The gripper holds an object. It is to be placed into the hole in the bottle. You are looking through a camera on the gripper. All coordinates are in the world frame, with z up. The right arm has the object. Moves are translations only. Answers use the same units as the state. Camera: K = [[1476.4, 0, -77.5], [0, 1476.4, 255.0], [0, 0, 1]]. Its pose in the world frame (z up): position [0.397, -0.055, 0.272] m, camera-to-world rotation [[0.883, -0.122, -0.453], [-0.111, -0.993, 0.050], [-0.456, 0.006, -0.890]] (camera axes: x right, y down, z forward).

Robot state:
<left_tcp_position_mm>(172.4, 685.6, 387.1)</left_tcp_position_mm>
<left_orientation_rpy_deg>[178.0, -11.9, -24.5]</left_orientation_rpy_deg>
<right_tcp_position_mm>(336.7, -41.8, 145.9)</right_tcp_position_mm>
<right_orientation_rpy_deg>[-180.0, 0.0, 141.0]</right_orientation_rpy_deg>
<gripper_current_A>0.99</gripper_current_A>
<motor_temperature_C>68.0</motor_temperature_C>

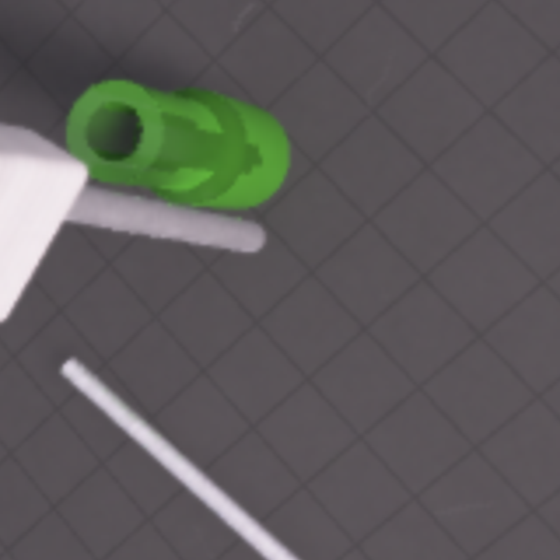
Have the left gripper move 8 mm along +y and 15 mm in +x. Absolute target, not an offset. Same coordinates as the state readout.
(187.4, 693.6, 387.1)
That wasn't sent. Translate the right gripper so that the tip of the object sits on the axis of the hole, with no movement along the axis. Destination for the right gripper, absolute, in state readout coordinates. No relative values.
(316.9, -23.7, 145.9)
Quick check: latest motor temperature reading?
68.0 C
